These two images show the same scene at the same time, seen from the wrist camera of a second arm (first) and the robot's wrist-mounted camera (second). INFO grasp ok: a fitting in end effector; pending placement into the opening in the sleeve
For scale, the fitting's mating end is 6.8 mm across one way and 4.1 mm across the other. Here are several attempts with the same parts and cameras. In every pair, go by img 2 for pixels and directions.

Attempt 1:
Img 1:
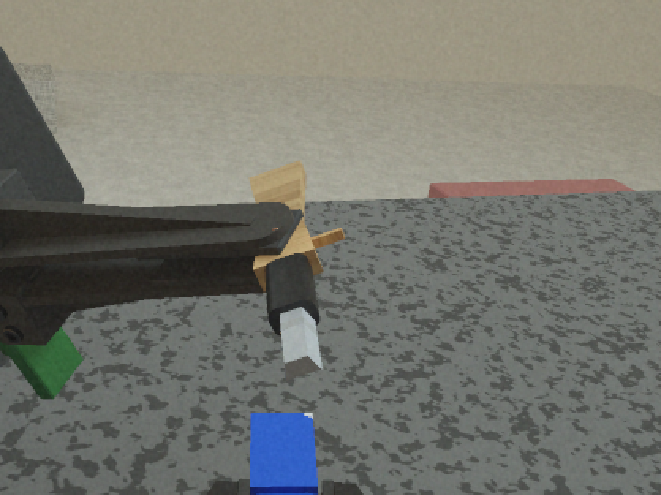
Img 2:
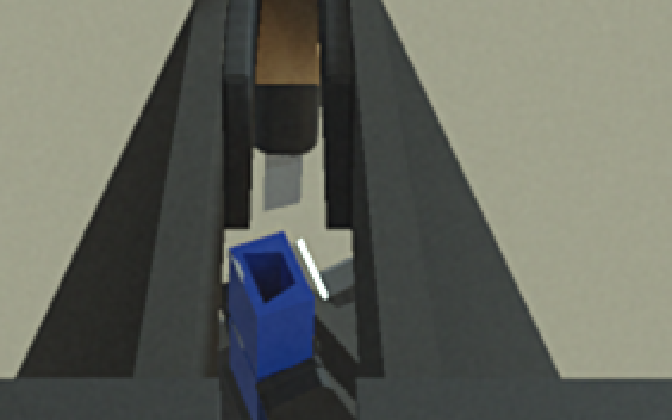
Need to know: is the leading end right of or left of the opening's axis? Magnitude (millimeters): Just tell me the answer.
Right, 1.0 mm

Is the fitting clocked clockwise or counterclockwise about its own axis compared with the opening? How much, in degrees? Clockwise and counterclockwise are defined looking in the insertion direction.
Clockwise, 21 degrees

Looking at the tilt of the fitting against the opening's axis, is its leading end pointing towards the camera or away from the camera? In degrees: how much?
Away, 2 degrees
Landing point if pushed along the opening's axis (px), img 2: [280, 242]

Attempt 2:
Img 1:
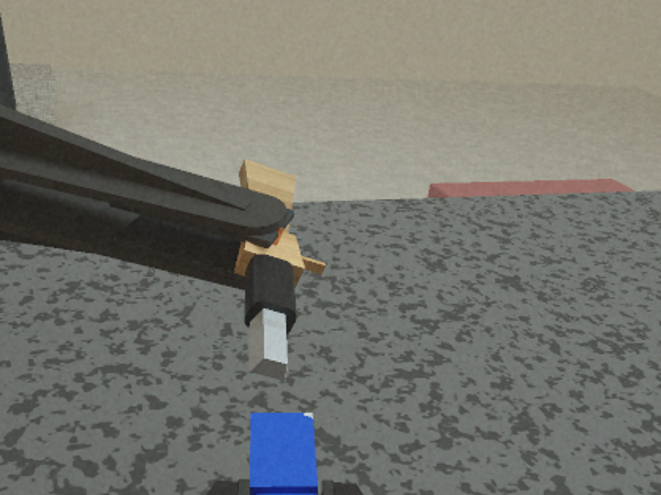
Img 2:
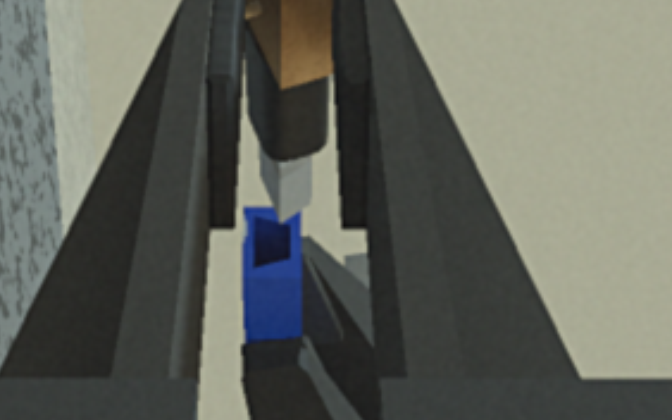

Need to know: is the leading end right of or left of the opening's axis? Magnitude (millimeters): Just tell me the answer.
Right, 1.8 mm

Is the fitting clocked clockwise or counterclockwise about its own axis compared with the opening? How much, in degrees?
Counterclockwise, 20 degrees

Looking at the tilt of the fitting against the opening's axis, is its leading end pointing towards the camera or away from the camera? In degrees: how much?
0 degrees
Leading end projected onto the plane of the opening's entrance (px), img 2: [287, 251]

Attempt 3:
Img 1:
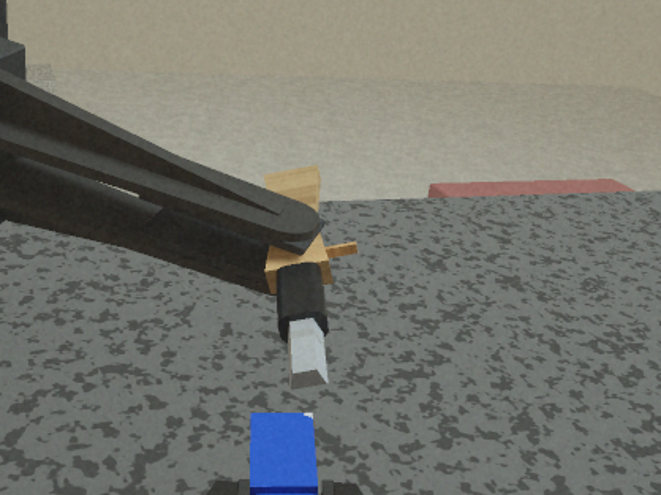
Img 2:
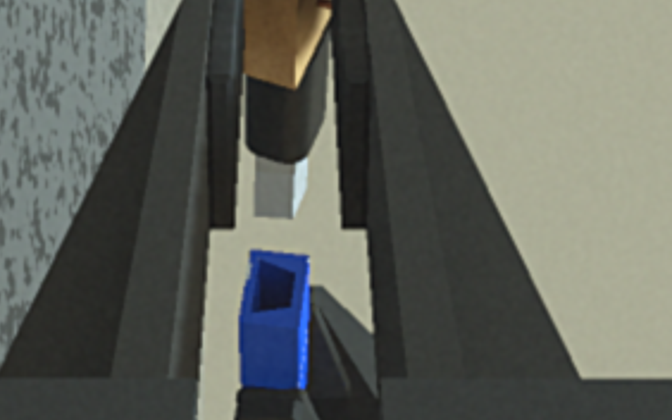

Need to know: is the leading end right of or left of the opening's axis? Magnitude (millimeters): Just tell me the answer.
Right, 0.9 mm

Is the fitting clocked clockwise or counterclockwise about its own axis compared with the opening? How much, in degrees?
Clockwise, 13 degrees

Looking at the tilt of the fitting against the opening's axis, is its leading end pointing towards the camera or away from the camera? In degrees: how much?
0 degrees
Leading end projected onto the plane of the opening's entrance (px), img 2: [282, 253]

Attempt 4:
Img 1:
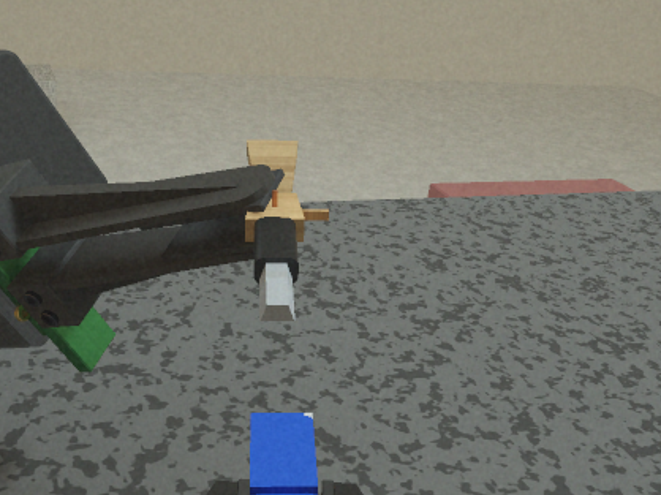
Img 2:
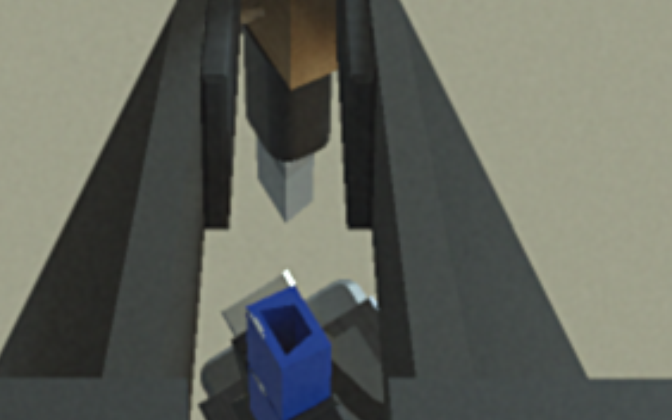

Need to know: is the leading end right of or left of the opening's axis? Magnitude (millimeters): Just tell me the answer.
0.0 mm

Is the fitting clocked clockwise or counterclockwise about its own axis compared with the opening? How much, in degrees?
0 degrees

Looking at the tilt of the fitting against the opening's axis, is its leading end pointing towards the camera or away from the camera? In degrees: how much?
0 degrees
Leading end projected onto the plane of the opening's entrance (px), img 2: [288, 325]

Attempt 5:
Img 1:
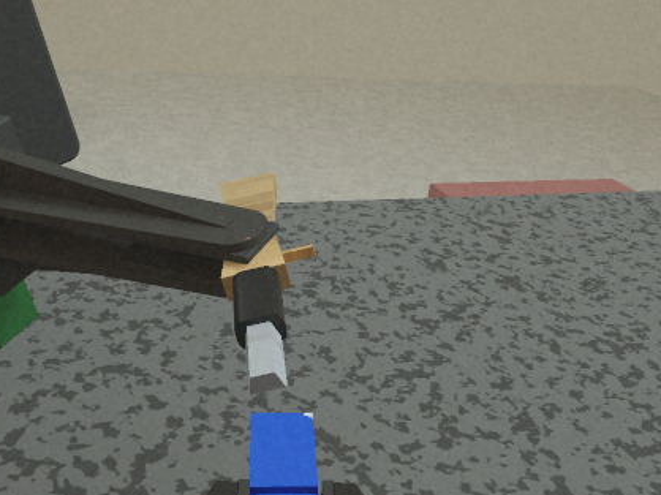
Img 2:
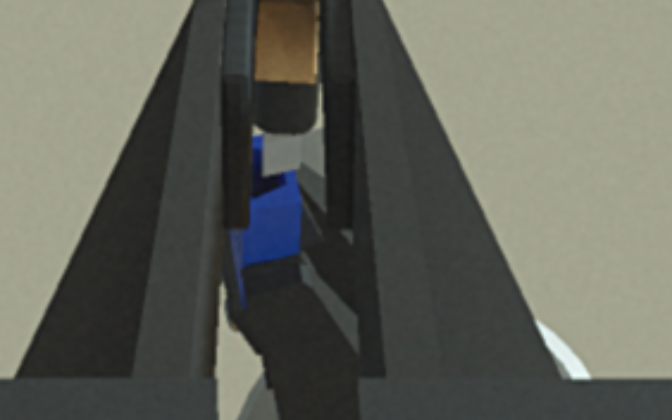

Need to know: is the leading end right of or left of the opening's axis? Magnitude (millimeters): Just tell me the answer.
Right, 2.1 mm

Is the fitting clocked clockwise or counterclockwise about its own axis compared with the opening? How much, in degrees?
Clockwise, 14 degrees

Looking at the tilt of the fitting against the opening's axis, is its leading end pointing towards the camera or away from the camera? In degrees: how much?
Away, 3 degrees
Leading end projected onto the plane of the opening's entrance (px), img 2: [282, 186]
